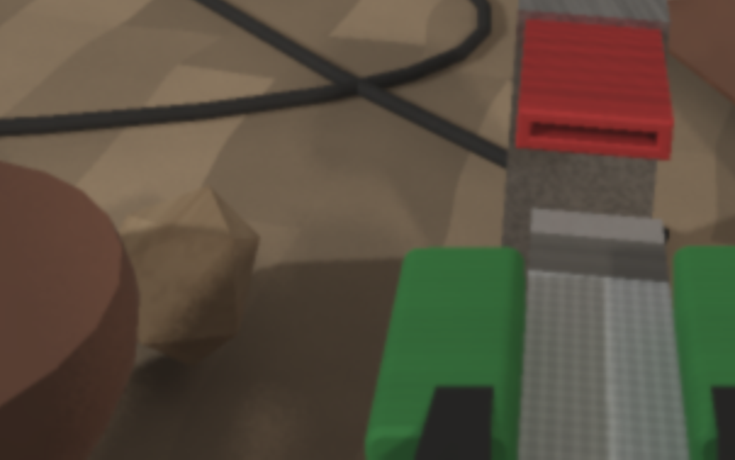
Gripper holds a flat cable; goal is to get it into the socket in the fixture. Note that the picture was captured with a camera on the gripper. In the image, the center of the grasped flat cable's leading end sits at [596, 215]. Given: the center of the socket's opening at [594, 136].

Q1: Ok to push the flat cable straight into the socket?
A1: Yes. It's lined up and straight, so slide it straight in.
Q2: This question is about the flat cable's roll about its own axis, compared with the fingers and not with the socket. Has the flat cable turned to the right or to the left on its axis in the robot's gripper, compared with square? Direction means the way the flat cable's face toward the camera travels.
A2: Right
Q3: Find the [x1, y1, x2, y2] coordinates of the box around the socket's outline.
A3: [530, 124, 658, 148]
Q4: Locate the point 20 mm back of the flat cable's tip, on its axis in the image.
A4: [600, 351]
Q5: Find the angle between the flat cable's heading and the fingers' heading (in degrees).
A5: 0 deg
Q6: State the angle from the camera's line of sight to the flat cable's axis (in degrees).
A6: 31 deg
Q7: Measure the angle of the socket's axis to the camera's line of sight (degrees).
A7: 29 deg
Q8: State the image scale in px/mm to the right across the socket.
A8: 9.2
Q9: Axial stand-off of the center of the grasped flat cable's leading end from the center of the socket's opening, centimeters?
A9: 1.54 cm
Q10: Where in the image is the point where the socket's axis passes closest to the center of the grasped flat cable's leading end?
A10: [596, 216]
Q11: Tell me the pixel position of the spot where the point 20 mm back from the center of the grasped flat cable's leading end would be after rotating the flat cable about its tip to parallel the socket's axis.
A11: [600, 352]
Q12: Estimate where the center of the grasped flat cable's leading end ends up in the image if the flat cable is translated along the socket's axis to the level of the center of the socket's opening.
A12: [594, 136]
